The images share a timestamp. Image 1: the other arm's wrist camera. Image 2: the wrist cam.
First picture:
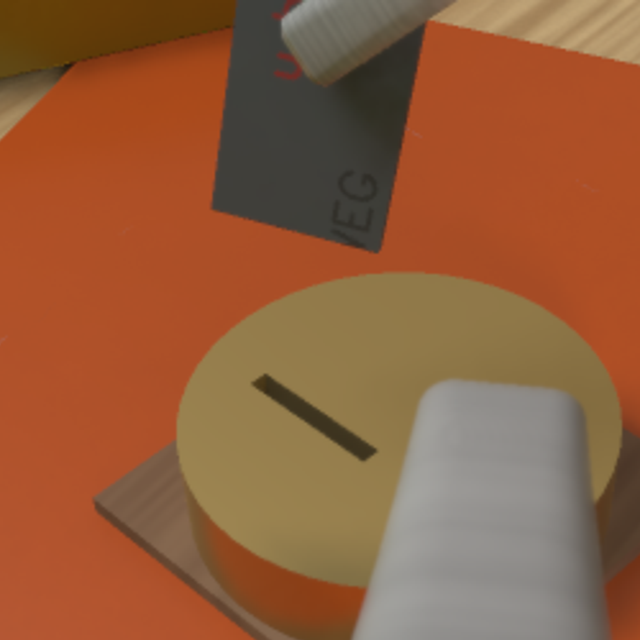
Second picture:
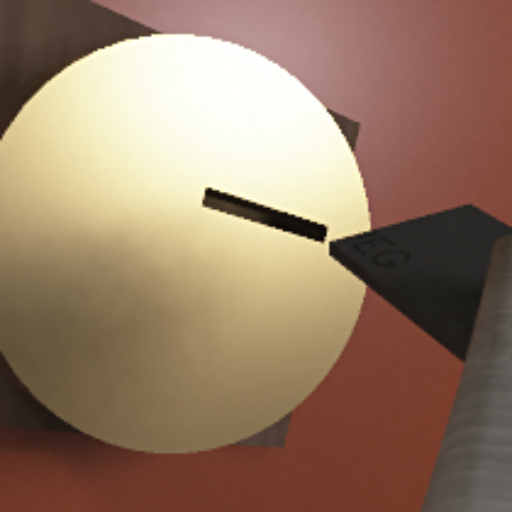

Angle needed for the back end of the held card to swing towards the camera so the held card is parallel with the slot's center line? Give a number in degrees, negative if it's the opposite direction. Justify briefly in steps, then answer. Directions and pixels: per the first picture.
If it were straight, the held card would be seen about 52° from end-on
It's seen about 66° from end-on
Its back end leans 66 - 52 = 14° away from the camera, so its leading end points towards the camera
Final answer: 14

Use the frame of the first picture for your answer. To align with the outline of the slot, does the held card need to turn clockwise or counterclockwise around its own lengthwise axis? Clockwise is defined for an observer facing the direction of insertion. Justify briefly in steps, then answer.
Across its leading end, its midline runs from (213, 207) to (379, 251)
Matched to the slot, that would run from (236, 195) to (358, 265)
So it's rolled about 30° counterclockwise
Final answer: Clockwise

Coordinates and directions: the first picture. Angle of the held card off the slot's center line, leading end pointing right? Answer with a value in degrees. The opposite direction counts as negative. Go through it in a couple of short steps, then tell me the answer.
Leading end at (295, 229)
20 mm back along its center line: (319, 85)
If it were straight, that would be at (286, 101)
The difference has a component of 34.5 px right
At about 7.81 px/mm, that's 34.5 / 7.81 = 4.4 mm
Its back end leans asin(4.4 / 20) = 13° that way, so its leading end points left
Final answer: -13

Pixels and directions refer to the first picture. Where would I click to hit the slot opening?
(313, 416)

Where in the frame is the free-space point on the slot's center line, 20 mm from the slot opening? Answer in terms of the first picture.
(305, 317)

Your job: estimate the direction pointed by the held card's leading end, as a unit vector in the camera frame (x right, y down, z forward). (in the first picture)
[-0.15, 0.78, 0.61]

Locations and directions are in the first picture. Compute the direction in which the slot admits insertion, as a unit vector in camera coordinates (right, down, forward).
[0.06, 0.62, 0.79]

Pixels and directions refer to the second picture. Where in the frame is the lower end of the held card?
(402, 227)

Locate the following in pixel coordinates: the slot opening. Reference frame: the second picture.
(269, 216)

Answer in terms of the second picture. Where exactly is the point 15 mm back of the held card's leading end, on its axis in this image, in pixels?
(467, 270)

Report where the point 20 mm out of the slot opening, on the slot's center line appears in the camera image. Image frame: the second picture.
(335, 223)

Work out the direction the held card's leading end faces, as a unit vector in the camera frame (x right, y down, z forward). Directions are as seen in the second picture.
[-0.59, -0.45, 0.67]

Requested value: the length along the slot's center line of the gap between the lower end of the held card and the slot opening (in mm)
35.8 mm

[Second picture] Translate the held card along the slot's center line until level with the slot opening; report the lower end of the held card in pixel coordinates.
(271, 215)

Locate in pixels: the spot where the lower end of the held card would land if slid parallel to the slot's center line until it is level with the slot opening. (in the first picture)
(309, 416)
